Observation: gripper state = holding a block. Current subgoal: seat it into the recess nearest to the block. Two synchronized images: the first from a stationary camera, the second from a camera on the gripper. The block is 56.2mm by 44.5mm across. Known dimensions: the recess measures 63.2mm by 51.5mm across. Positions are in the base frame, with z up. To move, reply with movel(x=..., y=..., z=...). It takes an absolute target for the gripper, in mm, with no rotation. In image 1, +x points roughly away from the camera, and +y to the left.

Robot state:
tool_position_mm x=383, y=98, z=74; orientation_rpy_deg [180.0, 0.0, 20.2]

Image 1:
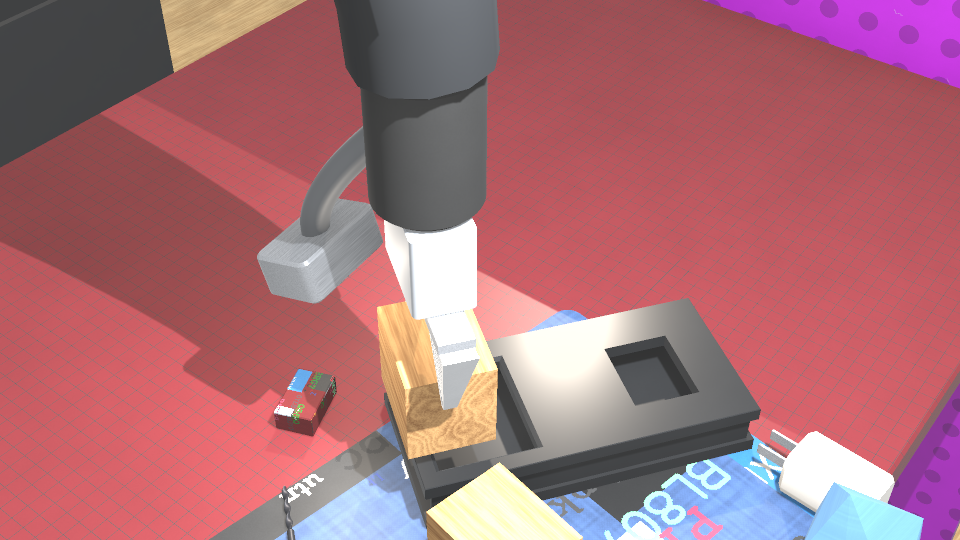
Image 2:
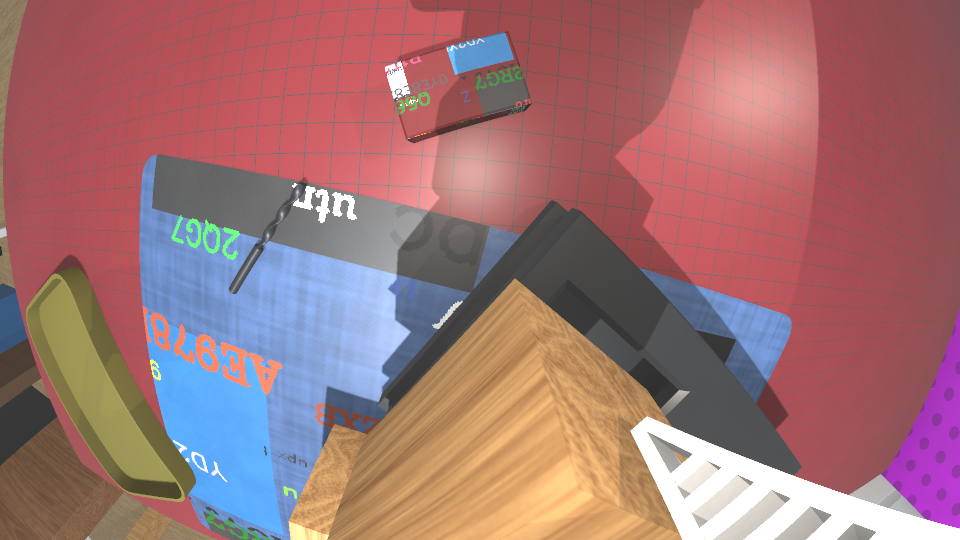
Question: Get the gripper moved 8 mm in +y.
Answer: movel(x=383, y=106, z=74)
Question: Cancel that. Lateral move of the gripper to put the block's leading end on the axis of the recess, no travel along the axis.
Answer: movel(x=390, y=81, z=74)
